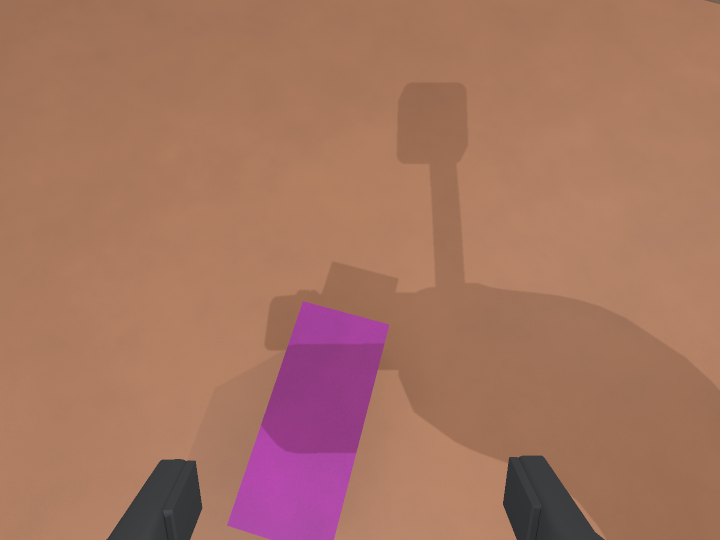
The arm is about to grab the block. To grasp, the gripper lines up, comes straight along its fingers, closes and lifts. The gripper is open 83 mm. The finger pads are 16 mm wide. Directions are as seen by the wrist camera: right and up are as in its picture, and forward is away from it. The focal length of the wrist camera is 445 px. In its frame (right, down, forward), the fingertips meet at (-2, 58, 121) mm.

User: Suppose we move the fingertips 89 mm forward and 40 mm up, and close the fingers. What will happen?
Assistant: It's held firmly, and lifts cleanly.

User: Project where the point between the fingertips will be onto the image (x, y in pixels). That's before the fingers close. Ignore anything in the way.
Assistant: (355, 308)
